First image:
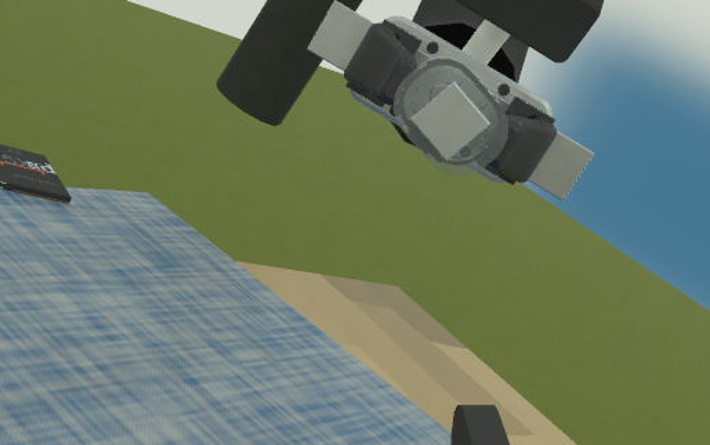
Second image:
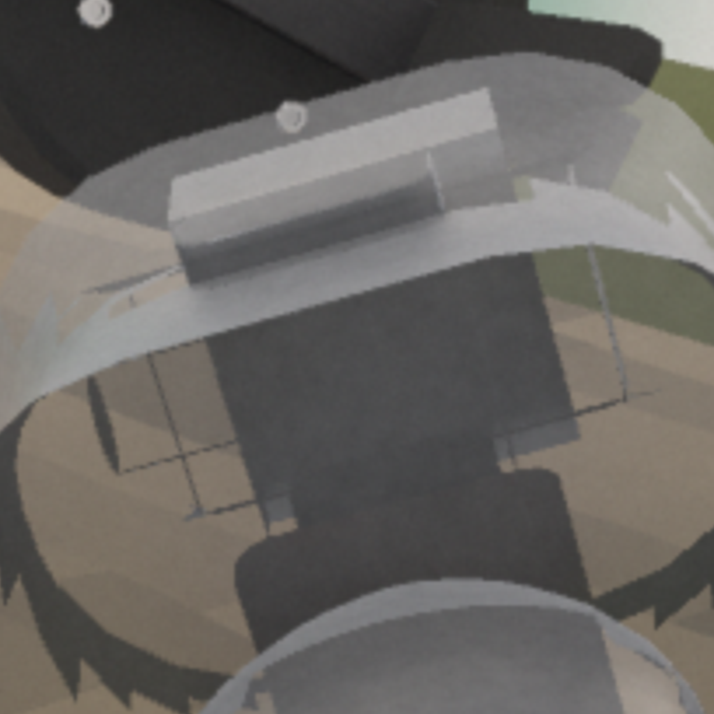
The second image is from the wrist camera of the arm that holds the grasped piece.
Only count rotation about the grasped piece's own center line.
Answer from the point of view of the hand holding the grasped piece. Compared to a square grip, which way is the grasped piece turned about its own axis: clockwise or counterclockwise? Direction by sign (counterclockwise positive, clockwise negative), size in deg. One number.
18
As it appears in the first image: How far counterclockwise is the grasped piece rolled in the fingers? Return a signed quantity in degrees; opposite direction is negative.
-18
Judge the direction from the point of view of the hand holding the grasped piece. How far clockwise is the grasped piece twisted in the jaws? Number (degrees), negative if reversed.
-18
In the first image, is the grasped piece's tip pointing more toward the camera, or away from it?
Toward
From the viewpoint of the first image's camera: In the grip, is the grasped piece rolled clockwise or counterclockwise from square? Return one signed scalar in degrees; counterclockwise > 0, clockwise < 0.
-18
